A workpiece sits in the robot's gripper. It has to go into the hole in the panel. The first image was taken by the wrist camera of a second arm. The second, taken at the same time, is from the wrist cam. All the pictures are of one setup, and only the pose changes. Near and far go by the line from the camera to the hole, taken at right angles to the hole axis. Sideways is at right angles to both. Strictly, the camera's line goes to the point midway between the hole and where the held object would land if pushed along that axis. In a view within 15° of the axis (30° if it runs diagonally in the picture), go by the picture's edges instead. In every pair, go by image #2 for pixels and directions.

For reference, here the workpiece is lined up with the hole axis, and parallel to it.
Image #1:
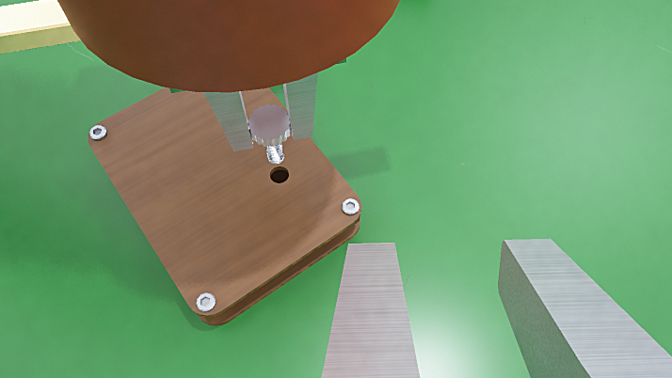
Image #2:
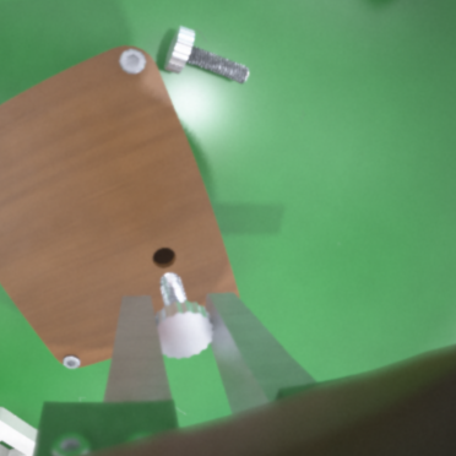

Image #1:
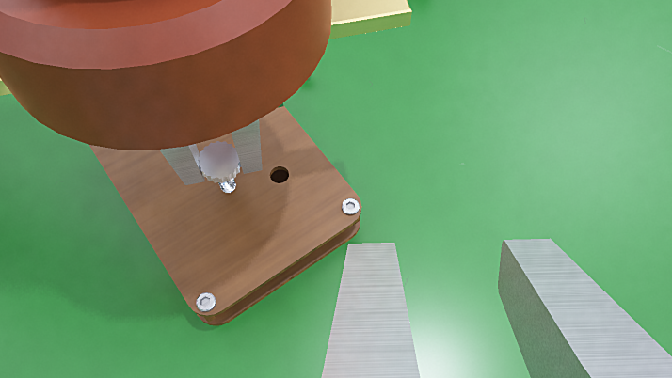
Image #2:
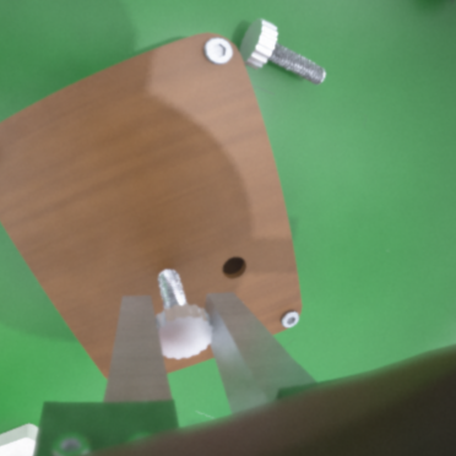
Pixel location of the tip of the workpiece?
(168, 277)
